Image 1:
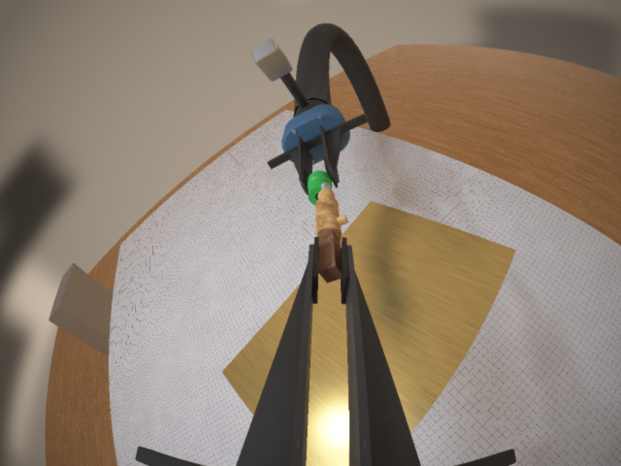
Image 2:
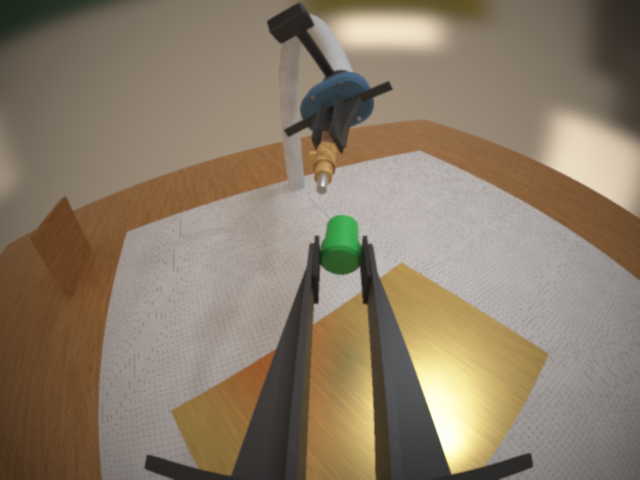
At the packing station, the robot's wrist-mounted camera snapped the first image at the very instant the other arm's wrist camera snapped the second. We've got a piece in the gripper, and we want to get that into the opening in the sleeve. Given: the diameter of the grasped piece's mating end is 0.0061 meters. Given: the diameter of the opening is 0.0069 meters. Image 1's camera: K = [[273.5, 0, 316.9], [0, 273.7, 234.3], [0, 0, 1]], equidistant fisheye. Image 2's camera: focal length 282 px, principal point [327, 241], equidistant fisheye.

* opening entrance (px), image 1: [319, 196]
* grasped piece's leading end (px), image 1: [325, 185]
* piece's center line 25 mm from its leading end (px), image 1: [327, 205]
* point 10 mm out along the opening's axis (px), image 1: [319, 204]
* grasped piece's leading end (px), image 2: [321, 190]
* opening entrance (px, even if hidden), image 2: [342, 227]
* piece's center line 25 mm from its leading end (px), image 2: [324, 169]
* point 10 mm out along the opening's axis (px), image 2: [343, 216]
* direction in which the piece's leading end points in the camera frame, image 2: [-0.05, 0.68, -0.74]
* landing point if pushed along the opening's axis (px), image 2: [318, 204]
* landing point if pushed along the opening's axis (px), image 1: [325, 175]
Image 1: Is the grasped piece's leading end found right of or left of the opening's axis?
right
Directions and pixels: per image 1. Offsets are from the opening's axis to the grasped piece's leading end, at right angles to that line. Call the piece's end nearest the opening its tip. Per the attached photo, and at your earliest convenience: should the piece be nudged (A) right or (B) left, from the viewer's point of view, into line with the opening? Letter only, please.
B
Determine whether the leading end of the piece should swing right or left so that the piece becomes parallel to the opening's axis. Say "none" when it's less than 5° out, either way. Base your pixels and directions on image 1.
none
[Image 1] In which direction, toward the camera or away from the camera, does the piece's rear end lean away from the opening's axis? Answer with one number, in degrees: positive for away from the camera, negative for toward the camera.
-1
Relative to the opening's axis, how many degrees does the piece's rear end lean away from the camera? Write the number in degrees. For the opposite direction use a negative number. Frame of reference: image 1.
-1
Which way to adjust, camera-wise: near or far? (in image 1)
Far.
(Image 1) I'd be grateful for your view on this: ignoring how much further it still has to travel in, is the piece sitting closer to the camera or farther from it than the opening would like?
closer
